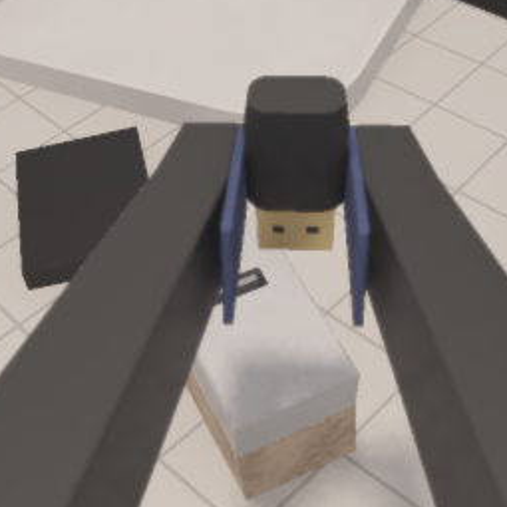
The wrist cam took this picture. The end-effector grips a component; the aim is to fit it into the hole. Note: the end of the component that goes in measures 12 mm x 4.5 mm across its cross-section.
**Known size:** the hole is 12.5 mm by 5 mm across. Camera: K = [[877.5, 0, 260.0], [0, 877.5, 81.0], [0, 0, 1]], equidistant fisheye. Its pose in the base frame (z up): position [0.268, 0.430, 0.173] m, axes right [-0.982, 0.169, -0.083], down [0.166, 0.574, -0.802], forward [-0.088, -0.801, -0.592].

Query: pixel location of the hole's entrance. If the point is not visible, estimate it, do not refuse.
[236, 286]
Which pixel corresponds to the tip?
[295, 239]
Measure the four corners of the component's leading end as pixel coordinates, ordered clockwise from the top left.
[258, 227], [332, 228], [333, 251], [257, 250]
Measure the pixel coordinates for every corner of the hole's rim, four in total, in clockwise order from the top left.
[202, 288], [258, 266], [269, 284], [212, 307]
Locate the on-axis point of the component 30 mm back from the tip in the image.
[296, 109]
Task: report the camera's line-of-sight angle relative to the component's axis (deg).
36°
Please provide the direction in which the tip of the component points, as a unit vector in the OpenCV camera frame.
[0.02, 0.72, 0.69]
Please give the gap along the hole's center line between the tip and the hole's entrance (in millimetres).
35.5 mm
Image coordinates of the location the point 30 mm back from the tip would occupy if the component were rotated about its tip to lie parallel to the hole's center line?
[297, 109]
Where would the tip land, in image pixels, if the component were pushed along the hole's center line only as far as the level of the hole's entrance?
[293, 345]
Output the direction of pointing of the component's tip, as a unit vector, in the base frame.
[0.03, -0.14, -0.99]
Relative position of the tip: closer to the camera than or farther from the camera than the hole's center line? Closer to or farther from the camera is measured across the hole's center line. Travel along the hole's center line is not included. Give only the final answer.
closer
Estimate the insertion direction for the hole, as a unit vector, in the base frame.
[0.04, -0.14, -0.99]
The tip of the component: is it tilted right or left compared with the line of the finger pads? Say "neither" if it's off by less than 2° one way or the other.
neither
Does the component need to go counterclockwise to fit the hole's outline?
Yes
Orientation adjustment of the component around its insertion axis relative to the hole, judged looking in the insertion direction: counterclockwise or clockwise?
counterclockwise
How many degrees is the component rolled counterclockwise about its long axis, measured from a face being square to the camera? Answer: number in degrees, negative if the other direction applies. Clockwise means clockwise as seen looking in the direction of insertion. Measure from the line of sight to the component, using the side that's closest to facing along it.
0
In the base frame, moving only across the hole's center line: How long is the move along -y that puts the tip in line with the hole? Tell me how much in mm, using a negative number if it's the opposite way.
15.5
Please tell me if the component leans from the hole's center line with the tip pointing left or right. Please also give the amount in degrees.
0°
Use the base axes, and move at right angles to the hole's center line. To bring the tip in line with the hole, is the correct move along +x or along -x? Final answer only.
+x
